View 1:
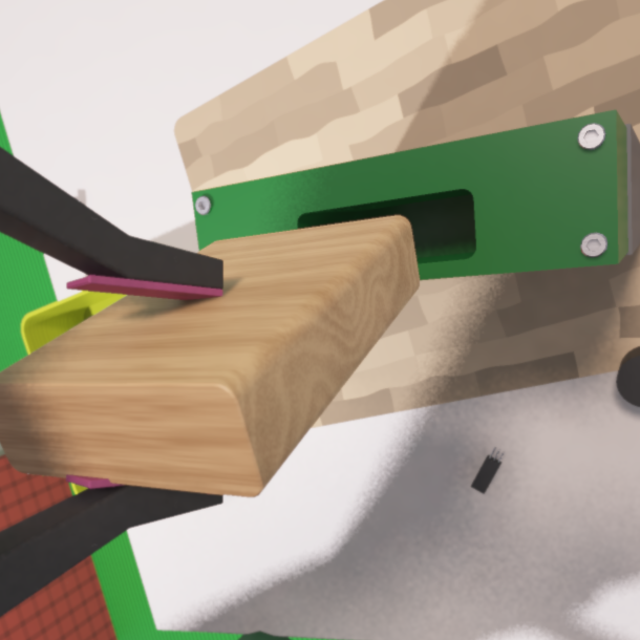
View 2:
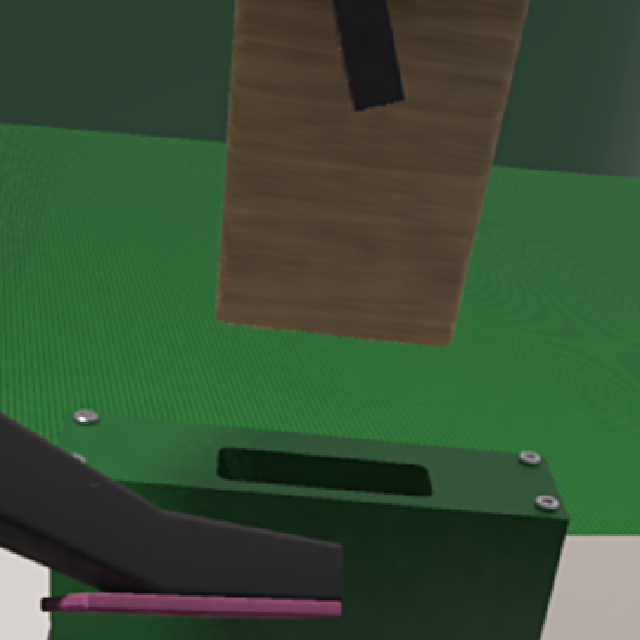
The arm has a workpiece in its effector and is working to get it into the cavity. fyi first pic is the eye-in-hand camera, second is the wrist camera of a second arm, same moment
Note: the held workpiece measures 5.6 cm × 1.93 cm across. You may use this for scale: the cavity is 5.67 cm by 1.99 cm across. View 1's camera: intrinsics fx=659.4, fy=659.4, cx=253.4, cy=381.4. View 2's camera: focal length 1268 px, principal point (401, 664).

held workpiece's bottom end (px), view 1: (308, 265)
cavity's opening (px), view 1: (380, 234)
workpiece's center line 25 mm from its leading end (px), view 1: (263, 302)
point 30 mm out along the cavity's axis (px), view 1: (340, 239)
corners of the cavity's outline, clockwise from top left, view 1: (296, 214), (473, 186), (477, 258), (302, 275)
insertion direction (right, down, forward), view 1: [0.52, -0.23, 0.82]
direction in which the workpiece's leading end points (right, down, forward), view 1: [0.47, -0.47, 0.75]
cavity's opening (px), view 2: (325, 472)
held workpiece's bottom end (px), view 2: (334, 312)
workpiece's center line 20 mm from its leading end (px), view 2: (345, 237)
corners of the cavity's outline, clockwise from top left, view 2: (218, 445), (426, 465), (434, 498), (215, 479)
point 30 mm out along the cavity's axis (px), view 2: (338, 363)
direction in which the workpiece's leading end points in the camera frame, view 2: [-0.16, 0.64, 0.75]
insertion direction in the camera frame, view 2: [-0.14, 0.82, 0.56]
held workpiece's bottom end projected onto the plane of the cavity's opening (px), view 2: (315, 480)
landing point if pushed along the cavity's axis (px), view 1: (373, 253)
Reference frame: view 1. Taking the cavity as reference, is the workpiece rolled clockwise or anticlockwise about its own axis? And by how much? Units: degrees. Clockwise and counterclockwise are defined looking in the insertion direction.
0°
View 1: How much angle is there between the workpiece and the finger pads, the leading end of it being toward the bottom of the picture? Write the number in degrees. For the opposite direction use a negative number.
-28
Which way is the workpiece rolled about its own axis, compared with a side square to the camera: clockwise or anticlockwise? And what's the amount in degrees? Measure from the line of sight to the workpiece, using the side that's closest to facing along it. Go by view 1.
clockwise, 30°
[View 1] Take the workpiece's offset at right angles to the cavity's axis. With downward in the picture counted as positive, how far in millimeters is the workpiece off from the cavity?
+5.4 mm
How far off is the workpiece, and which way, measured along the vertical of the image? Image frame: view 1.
5.4 mm toward the bottom
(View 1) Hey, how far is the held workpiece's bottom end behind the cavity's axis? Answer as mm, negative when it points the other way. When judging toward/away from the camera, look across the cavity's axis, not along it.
3.0
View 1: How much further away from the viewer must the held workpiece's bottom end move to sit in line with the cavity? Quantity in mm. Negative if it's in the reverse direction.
-3.0
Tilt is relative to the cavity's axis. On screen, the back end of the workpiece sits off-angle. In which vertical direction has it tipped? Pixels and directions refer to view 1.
Down
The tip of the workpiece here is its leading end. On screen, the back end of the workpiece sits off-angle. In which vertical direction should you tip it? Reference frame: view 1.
Up
